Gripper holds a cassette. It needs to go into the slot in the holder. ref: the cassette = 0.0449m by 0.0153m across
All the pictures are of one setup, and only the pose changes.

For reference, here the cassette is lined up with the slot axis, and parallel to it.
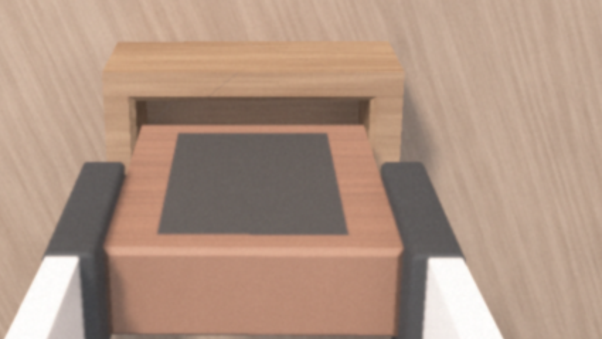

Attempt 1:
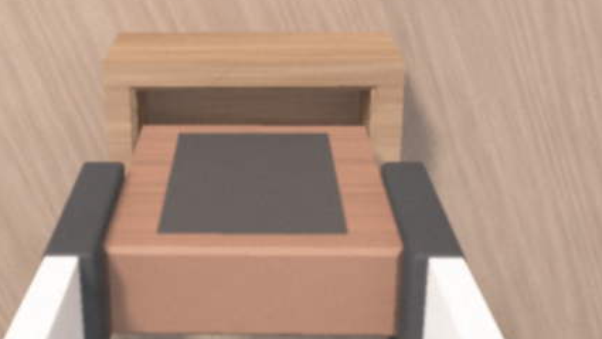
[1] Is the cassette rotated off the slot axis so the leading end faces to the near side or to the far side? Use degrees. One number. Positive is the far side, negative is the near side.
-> 0

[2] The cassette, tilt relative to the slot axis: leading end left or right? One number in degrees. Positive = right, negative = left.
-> 0

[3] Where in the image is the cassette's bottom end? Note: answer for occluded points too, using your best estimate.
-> [253, 159]

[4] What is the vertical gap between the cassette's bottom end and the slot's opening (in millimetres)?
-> 7.5 mm

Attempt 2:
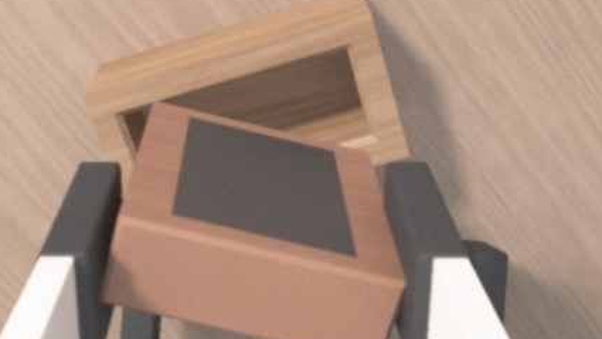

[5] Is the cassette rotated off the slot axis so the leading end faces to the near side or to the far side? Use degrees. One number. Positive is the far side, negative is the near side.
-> 0

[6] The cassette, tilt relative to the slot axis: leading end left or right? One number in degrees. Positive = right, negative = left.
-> 0

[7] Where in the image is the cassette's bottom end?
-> [252, 158]

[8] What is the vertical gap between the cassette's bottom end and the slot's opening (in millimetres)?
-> 7.8 mm
